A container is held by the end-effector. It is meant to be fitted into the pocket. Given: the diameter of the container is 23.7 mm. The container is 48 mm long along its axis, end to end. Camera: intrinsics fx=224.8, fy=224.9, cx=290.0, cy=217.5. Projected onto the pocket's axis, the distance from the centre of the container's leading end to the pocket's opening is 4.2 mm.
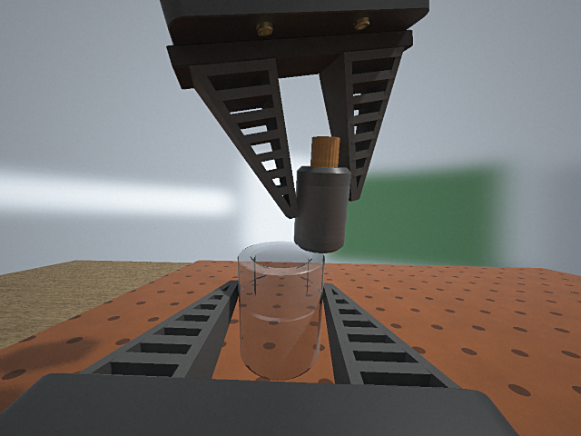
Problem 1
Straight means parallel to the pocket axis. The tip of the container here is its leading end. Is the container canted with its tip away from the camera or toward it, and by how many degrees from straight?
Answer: Tip away from the camera, 2°
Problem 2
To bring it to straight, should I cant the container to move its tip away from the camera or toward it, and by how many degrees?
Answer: Tip toward the camera, 2°
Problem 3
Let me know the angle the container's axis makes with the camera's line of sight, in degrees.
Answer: 69
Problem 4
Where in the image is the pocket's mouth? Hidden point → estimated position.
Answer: (281, 254)
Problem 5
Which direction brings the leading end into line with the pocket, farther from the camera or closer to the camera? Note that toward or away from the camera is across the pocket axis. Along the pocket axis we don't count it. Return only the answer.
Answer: Closer
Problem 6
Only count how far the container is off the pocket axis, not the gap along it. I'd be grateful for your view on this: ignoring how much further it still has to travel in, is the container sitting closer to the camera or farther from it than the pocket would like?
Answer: farther
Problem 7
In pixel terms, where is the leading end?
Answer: (318, 245)
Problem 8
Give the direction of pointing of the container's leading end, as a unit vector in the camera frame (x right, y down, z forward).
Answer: [-0.04, 0.97, 0.25]
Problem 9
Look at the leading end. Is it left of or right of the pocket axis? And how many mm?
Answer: 17.2 mm right
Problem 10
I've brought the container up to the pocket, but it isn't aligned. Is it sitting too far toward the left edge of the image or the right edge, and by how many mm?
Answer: The right edge, 17.2 mm
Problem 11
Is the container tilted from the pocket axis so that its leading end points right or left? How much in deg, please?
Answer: 1° left
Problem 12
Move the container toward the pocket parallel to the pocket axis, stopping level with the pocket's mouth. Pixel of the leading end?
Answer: (317, 253)
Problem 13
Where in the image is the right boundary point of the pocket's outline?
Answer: (309, 255)
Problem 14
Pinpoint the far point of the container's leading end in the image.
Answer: (317, 238)
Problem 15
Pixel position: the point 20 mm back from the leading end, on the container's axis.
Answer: (321, 203)
